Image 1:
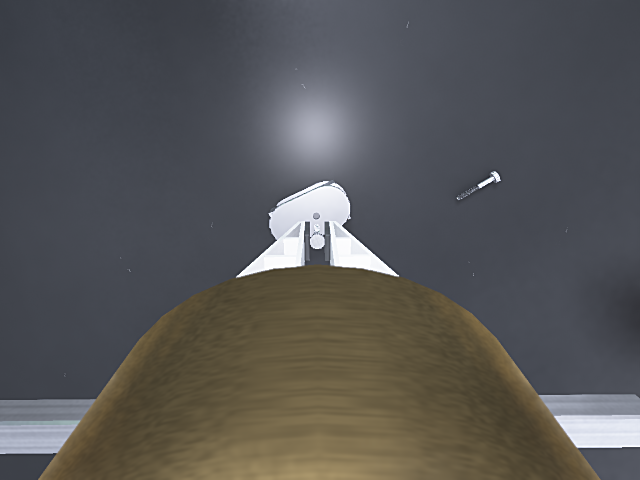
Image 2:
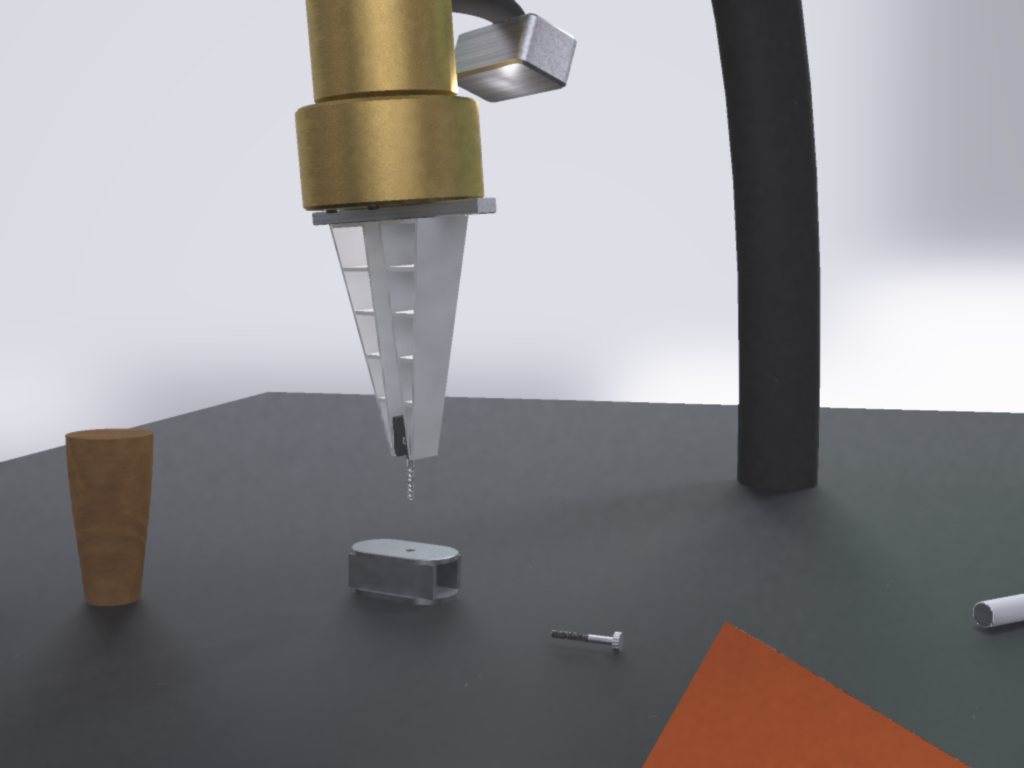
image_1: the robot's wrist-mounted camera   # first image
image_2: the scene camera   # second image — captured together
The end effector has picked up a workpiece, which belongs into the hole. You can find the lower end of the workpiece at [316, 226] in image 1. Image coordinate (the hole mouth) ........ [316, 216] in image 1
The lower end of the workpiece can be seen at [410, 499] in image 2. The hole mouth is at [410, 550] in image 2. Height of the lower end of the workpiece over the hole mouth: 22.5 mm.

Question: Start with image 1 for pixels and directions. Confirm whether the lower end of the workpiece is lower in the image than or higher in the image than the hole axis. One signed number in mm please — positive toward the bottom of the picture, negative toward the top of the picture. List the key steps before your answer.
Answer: Leading end at [316, 226], hole at [316, 216]
Gap along the axis ≈ 22.5 mm
Pushed straight in, it lands at [316, 216]
Its miss has a component of 0.5 px toward the bottom of the picture
Scale that way ≈ 1.64 px/mm
Offset = 0.5 / 1.64 = 0.3 mm
Answer: 0.3
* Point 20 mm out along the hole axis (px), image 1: [316, 224]
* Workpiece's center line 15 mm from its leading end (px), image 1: [316, 234]
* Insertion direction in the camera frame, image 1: [-0.01, -0.30, 0.95]
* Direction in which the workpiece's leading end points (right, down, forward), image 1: [-0.02, -0.30, 0.95]
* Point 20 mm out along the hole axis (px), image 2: [410, 505]
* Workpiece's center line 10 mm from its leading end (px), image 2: [410, 476]
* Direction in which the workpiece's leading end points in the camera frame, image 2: [-0.02, 0.99, 0.10]
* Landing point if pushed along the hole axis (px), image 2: [410, 550]
